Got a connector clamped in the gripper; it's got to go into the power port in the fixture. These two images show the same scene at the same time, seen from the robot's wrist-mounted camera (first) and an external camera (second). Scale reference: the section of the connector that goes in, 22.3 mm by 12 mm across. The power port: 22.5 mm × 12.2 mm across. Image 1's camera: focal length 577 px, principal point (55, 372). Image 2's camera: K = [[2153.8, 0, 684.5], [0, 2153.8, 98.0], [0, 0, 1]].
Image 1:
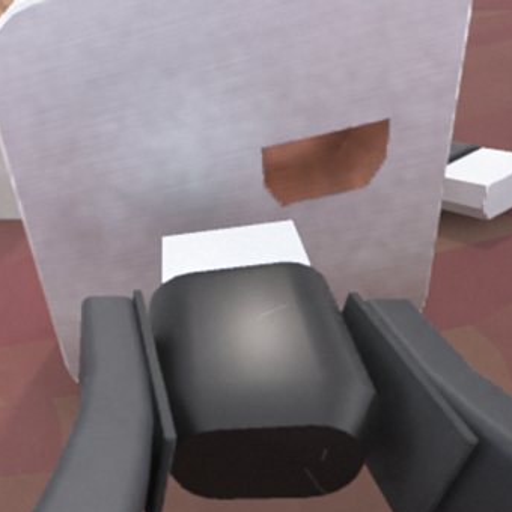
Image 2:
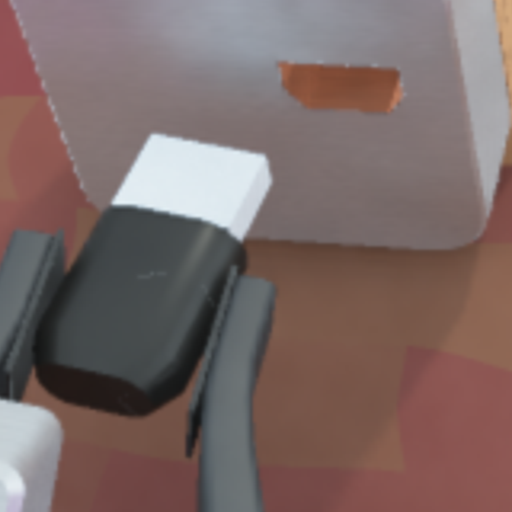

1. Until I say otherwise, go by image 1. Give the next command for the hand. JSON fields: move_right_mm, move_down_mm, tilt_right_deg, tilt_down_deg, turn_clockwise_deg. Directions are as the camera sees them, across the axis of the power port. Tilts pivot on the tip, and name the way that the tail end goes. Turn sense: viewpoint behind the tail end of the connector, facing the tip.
{"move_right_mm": 19.6, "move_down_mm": -12.5, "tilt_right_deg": 7, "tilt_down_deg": -1, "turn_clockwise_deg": -2}
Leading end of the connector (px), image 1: (226, 258)
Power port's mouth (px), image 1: (324, 165)
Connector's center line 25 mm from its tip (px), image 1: (240, 334)
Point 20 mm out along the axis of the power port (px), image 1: (367, 204)
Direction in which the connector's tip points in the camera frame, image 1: [0.15, -0.61, 0.78]
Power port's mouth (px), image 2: (342, 88)
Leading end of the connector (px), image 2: (214, 165)
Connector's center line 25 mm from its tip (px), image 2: (159, 269)
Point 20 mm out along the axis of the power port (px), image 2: (317, 169)
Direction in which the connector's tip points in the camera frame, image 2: [0.25, -0.71, 0.66]
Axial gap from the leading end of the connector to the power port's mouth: 14.5 mm
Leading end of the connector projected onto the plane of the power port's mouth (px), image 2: (234, 108)
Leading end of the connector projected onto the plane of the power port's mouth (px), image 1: (211, 227)

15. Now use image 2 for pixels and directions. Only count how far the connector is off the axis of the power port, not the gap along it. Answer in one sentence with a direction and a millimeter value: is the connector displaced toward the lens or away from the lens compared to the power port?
It is displaced 15.2 mm away from the lens.
